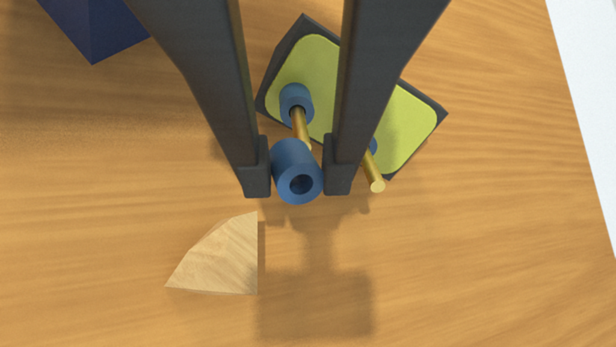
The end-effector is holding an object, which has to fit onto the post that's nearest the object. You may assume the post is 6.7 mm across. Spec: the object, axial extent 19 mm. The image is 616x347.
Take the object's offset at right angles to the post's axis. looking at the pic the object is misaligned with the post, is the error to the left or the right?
to the left
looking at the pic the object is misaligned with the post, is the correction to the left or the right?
to the right
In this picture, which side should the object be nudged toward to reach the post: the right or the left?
It should be nudged toward the right.
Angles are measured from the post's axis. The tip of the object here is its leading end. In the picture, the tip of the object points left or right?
left
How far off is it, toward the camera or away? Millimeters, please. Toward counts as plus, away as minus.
+2.4 mm
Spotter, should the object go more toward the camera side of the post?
No
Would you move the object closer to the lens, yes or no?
No
